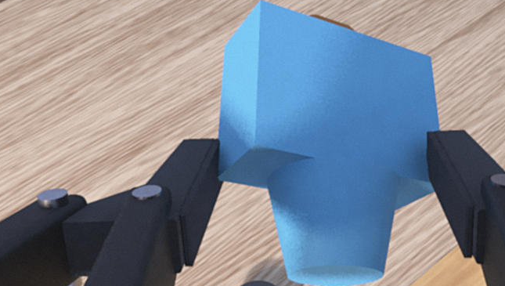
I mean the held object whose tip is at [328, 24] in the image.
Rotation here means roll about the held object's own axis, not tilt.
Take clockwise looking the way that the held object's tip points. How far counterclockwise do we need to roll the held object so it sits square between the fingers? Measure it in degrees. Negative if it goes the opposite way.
+31
